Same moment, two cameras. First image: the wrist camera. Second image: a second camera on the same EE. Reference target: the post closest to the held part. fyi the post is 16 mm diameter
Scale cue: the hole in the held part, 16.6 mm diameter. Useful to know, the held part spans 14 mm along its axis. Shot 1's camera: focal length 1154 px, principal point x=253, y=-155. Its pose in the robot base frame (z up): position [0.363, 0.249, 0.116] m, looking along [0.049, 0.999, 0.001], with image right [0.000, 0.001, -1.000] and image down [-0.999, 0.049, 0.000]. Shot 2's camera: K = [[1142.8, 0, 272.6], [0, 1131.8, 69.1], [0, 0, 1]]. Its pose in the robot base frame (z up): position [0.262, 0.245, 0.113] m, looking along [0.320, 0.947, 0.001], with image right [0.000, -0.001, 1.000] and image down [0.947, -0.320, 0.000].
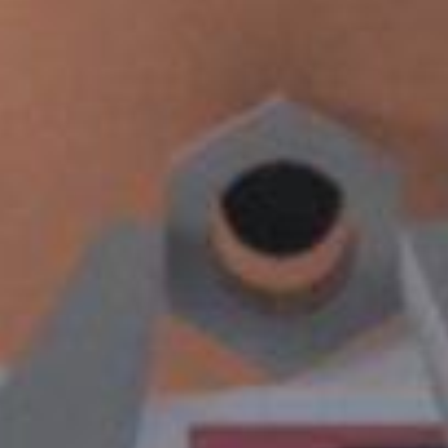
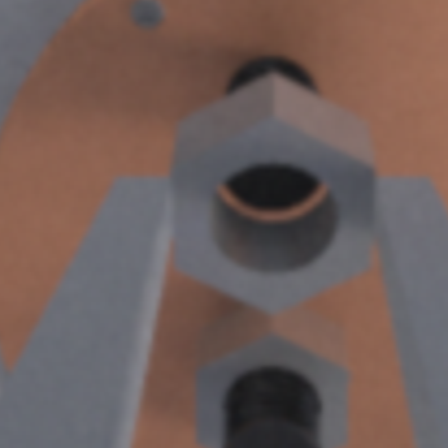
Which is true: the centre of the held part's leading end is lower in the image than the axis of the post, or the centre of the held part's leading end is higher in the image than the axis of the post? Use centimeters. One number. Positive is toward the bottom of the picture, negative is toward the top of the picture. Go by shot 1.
0.1

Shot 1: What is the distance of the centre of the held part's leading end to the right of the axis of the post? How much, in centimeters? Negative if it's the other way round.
0.0

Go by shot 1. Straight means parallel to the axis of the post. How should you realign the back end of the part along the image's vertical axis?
Tilt it down

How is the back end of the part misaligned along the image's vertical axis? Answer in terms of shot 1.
Tilted up

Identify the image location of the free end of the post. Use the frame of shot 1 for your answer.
x=280, y=196

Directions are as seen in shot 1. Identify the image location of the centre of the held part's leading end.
x=280, y=216

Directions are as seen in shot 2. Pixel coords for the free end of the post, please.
x=272, y=166

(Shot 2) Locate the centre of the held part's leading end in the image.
x=272, y=168

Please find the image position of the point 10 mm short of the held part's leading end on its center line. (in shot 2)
x=273, y=205

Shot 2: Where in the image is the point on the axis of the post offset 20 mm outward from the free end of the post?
x=272, y=231

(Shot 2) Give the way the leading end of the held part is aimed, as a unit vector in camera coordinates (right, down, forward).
[0.00, -0.40, 0.92]

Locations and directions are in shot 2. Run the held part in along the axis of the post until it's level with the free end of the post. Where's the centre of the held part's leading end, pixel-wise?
x=272, y=157

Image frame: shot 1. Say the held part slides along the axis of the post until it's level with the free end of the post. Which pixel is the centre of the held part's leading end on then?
x=279, y=208
